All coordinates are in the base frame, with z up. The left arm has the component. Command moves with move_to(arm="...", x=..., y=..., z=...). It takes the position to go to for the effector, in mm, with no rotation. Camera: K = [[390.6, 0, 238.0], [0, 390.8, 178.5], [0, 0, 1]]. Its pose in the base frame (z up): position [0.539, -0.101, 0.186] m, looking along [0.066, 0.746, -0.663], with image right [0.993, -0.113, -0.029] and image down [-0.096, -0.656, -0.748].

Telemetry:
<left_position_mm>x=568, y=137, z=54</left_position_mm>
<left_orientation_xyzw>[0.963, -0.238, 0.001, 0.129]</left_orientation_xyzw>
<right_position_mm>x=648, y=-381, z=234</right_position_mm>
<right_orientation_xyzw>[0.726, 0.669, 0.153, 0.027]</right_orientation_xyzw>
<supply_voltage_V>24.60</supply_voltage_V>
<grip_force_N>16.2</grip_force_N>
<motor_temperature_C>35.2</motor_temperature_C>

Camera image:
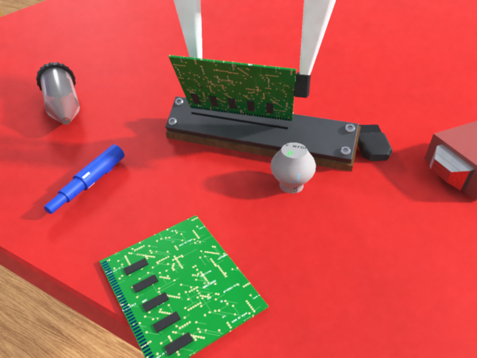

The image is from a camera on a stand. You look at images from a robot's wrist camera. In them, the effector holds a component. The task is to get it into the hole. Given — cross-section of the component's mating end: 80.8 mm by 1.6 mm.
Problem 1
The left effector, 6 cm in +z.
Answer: move_to(arm="left", x=568, y=137, z=114)
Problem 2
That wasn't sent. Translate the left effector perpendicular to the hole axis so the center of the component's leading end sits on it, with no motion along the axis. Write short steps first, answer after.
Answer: Now at x=568, y=137, z=54
Move by x=-4, y=-1, z=-1
x: 568 - 4 = 564
y: 137 - 1 = 136
z: 54 - 1 = 53
=> move_to(arm="left", x=564, y=136, z=53)
